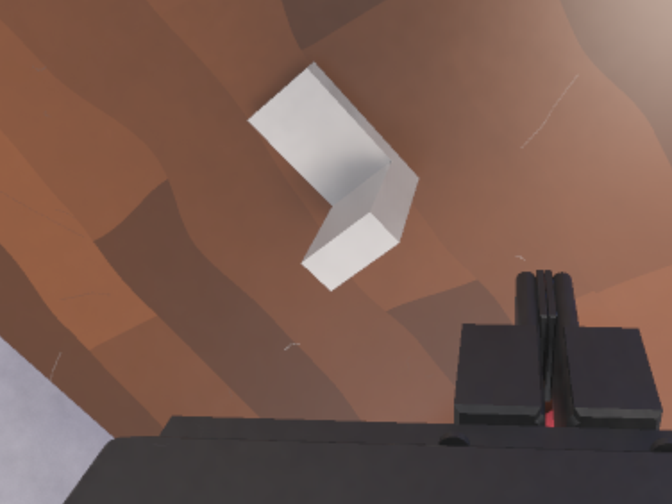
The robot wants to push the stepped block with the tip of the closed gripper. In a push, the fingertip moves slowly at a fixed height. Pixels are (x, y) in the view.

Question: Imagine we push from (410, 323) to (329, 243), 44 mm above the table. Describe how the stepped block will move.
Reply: It slides, and turns clockwise by about 40° (seen from above).
